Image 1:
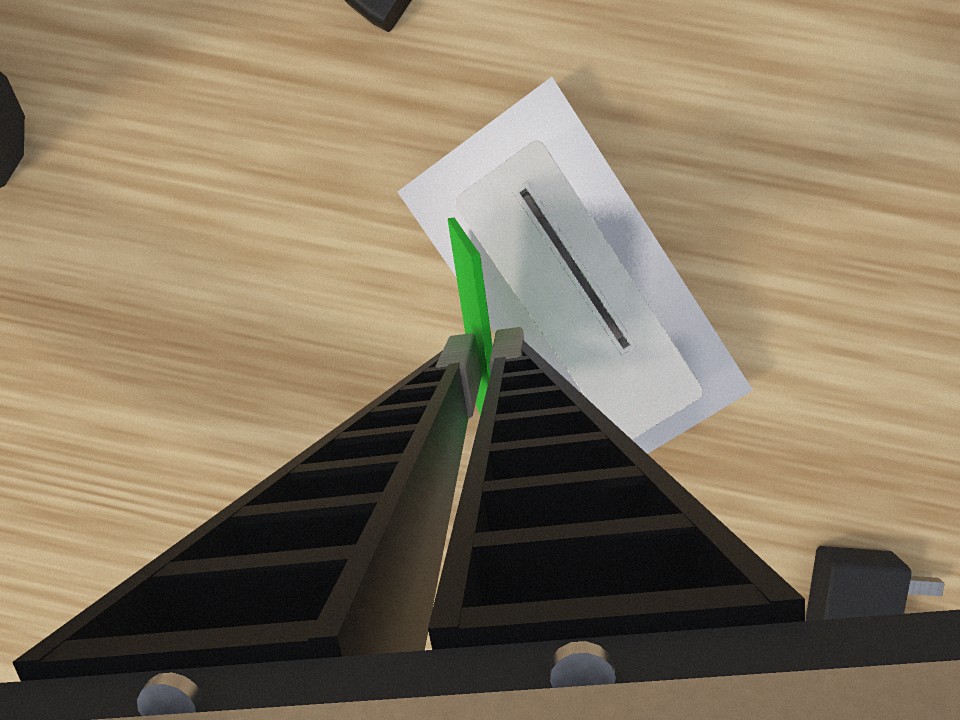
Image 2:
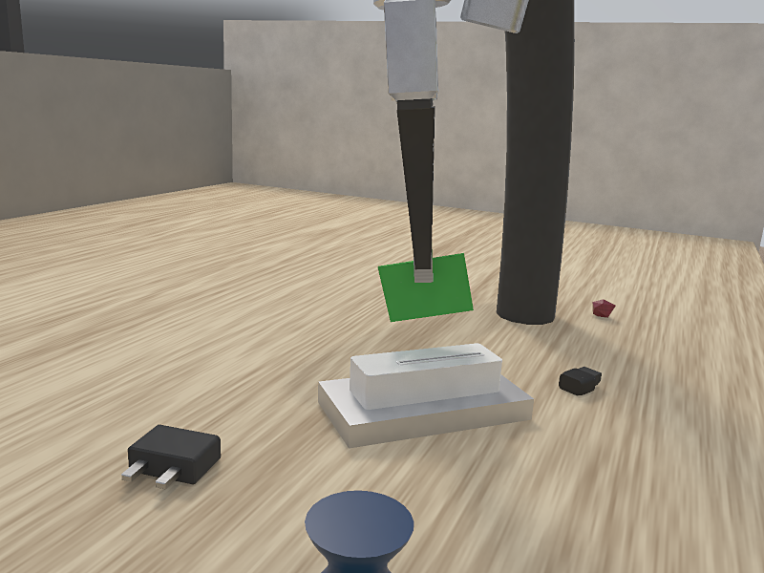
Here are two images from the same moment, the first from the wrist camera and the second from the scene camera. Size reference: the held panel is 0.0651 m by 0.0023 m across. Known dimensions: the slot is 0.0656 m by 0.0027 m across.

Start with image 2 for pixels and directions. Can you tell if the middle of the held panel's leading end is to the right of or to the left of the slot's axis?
Left
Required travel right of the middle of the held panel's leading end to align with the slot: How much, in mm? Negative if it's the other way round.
9.6
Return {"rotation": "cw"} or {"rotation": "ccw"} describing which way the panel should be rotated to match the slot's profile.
{"rotation": "ccw"}
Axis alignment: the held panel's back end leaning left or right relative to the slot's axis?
Left
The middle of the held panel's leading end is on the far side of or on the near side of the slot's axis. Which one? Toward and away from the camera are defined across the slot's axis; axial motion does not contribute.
Far side
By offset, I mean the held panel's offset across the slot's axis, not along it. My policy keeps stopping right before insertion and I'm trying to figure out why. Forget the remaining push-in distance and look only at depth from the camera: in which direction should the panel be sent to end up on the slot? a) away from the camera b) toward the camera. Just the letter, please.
b
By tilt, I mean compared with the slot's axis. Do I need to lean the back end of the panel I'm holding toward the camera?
No.
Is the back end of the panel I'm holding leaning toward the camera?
Yes.
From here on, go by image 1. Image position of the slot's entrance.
(575, 270)
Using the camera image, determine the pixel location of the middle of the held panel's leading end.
(465, 316)
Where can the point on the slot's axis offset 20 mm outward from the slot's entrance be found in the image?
(579, 273)
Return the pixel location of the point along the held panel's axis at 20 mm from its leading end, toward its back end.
(475, 338)
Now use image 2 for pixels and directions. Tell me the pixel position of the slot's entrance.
(441, 357)
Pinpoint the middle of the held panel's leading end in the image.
(431, 315)
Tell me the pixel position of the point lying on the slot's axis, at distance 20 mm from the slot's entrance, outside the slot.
(443, 331)
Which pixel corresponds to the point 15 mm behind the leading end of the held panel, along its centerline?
(428, 299)
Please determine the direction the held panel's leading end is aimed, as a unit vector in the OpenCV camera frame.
[0.20, 0.87, 0.45]
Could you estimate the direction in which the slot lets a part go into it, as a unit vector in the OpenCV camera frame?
[-0.05, 0.96, 0.28]
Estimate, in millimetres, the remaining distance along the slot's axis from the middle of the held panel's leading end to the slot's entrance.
18.7 mm
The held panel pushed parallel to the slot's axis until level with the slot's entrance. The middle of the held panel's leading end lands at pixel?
(430, 338)
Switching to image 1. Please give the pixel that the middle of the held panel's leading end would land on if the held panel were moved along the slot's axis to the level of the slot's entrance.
(471, 309)
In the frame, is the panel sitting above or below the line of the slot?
Below
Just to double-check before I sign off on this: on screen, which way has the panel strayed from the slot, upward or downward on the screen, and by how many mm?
Downward, 14.2 mm
